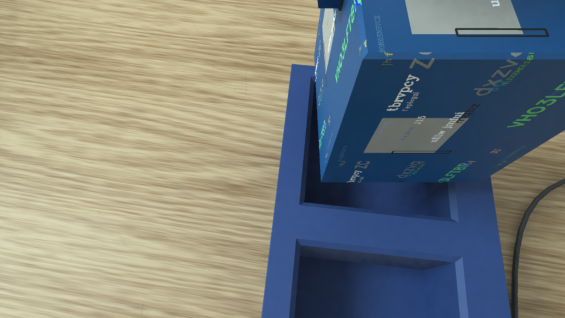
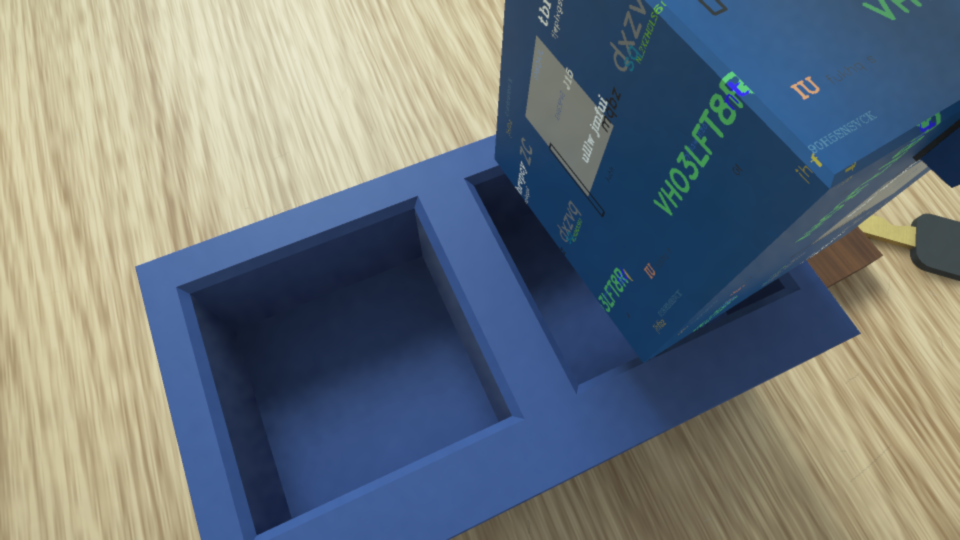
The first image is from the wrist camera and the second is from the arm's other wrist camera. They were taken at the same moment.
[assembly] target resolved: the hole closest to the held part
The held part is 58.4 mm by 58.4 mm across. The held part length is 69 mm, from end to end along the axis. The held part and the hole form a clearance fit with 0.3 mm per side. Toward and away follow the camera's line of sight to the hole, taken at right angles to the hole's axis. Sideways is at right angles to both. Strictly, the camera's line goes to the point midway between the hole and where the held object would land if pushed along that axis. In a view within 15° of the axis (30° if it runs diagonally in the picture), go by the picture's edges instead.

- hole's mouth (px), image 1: [378, 142]
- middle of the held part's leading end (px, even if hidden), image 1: [389, 114]
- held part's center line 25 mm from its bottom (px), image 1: [412, 75]
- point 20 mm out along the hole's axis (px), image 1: [392, 119]
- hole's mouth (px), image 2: [625, 231]
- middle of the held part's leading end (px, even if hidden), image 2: [664, 197]
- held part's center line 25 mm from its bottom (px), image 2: [704, 131]
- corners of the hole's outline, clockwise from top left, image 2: [473, 181], [662, 109], [789, 285], [580, 383]
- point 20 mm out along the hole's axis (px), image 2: [648, 190]
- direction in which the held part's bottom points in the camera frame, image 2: [-0.02, 0.41, 0.91]
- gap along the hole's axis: 14.0 mm
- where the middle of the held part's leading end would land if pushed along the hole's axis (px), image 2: [647, 225]
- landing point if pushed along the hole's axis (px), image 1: [379, 130]
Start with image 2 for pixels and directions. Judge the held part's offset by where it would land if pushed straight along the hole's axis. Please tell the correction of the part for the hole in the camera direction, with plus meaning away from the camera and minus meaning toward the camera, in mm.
-4.5 mm
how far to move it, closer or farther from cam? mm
closer, 4.5 mm
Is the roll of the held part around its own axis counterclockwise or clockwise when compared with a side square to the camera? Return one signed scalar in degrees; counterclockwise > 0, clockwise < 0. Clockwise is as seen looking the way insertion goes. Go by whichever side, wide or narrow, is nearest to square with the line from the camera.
-26
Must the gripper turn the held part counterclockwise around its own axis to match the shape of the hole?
no
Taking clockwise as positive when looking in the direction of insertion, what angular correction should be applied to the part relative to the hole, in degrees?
6°
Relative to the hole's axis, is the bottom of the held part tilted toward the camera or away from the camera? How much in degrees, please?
0 degrees
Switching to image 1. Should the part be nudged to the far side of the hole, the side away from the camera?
No
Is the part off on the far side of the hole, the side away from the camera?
Yes
